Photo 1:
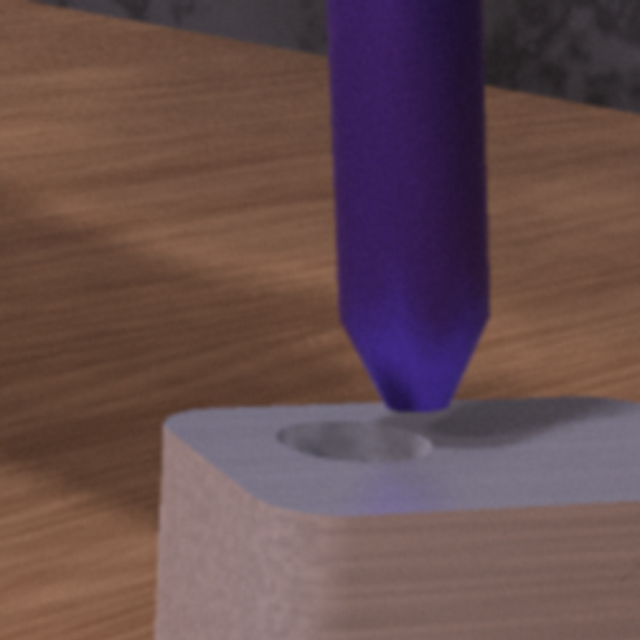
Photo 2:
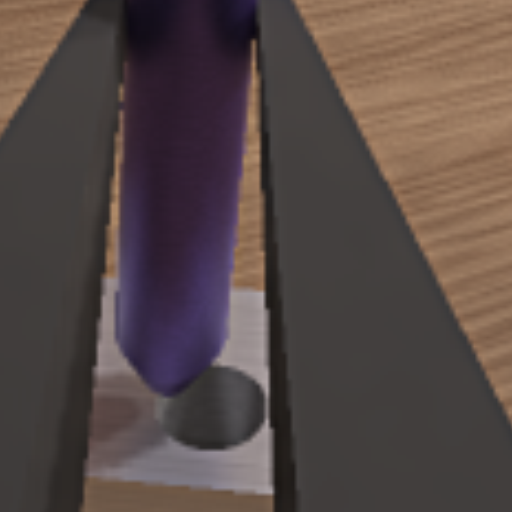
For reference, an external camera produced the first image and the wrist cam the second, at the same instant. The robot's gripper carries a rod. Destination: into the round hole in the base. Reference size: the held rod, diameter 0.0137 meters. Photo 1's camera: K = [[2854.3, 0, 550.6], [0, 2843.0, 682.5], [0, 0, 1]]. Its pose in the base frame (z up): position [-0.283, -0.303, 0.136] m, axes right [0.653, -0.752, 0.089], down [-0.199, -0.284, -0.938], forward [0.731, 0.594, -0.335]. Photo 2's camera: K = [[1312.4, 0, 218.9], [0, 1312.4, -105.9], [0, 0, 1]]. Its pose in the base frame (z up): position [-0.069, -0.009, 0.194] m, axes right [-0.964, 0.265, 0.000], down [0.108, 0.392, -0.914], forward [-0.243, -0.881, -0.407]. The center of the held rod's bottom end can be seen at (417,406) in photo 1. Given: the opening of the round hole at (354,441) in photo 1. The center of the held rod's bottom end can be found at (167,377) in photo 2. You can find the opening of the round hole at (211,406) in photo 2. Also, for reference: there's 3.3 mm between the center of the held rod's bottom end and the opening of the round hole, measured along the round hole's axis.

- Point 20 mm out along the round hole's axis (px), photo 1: (369,223)
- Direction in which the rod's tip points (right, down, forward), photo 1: [0.02, 0.96, 0.29]
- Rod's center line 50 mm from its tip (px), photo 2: (188,56)
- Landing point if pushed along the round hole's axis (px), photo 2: (168,397)
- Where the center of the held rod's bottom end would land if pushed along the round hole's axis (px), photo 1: (415,441)

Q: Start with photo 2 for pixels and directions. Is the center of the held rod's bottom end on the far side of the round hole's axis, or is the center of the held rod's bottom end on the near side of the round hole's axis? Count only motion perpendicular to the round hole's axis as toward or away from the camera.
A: Far side

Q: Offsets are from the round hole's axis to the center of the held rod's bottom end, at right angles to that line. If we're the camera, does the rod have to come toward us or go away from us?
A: toward us

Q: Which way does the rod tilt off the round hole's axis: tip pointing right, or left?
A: Left

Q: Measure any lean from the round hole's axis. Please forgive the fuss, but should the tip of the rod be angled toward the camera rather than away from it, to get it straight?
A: Yes
